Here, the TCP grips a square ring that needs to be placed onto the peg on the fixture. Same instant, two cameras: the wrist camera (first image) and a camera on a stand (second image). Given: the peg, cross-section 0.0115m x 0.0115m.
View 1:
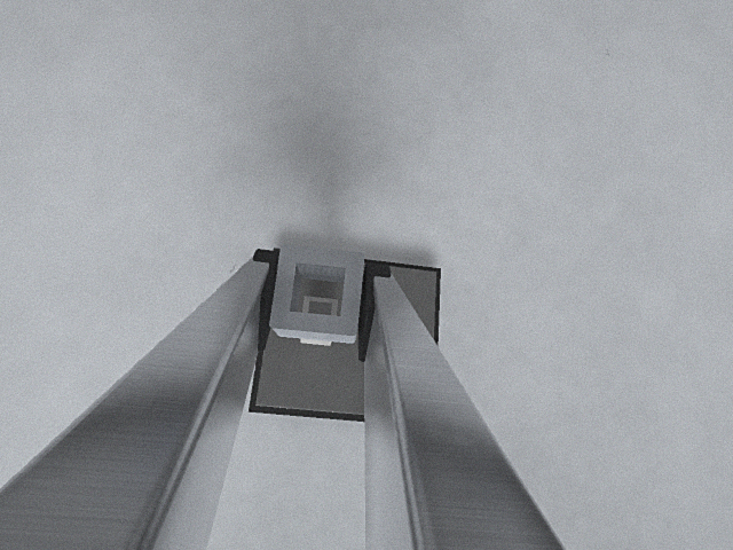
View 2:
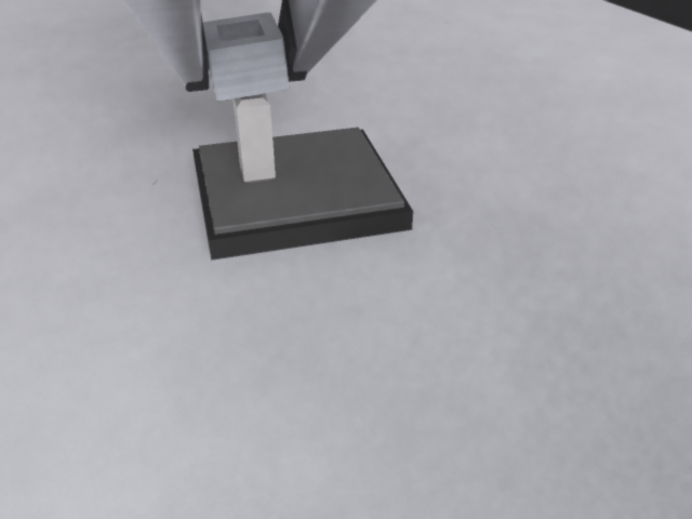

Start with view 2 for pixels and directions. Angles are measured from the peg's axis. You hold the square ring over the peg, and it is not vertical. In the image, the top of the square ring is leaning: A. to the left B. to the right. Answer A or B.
A

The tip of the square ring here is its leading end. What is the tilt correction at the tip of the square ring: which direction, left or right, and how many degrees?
Left, 4°

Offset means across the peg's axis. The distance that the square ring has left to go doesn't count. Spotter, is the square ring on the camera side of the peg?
No

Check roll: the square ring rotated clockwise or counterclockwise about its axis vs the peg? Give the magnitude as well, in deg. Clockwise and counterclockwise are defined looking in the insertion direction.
0°

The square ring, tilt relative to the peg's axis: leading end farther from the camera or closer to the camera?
Farther

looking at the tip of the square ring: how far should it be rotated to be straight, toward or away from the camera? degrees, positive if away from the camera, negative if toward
-3°
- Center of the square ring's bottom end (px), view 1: (320, 302)
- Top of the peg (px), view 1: (319, 313)
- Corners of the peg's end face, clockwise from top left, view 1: (309, 300), (332, 303), (329, 325), (306, 322)
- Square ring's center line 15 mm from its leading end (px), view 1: (318, 291)
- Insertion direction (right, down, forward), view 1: [-0.14, 0.29, 0.95]
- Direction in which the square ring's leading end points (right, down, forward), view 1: [-0.06, 0.26, 0.96]
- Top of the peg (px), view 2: (250, 94)
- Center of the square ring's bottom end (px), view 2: (248, 80)
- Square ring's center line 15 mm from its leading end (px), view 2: (241, 38)
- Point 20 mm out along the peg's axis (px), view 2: (245, 37)
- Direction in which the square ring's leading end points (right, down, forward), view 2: [0.06, 0.76, 0.65]
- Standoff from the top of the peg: 0.42 cm
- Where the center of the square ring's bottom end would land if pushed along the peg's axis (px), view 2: (249, 91)
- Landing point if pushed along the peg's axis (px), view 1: (320, 305)

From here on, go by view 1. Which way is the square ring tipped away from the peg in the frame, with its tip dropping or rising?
rising

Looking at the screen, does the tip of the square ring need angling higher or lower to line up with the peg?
Lower

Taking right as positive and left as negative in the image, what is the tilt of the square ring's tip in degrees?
4°

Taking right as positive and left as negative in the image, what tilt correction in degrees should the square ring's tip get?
-4°
